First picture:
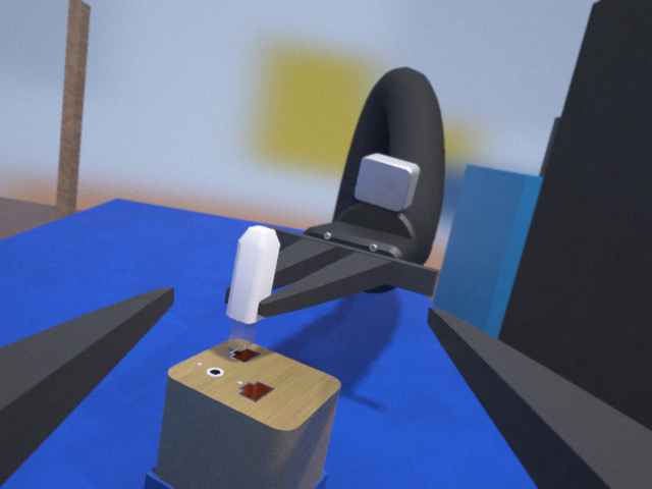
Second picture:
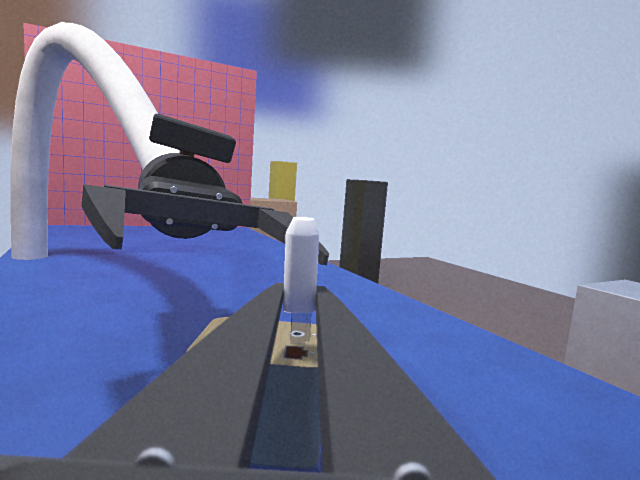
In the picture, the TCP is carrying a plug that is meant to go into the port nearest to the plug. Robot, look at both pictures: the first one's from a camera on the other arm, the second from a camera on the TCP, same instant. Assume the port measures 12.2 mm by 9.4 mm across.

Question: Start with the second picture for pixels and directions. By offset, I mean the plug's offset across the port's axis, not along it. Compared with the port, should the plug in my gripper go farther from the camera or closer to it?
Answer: It should go closer to the camera.
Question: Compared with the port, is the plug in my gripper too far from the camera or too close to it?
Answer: It's too far from the camera.
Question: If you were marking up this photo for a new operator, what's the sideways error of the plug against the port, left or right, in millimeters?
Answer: Right, 1.7 mm
